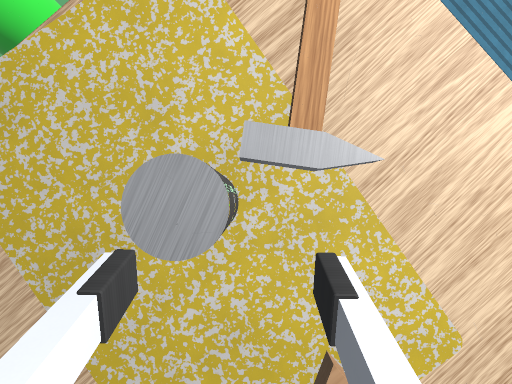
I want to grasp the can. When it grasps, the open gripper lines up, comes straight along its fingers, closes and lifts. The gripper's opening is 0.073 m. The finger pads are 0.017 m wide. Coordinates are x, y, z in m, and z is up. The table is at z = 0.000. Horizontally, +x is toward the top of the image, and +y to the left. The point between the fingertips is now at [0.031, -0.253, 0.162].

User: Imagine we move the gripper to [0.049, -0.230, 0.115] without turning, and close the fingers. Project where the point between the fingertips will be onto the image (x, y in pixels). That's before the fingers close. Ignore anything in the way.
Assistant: [190, 221]

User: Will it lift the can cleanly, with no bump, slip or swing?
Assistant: Yes
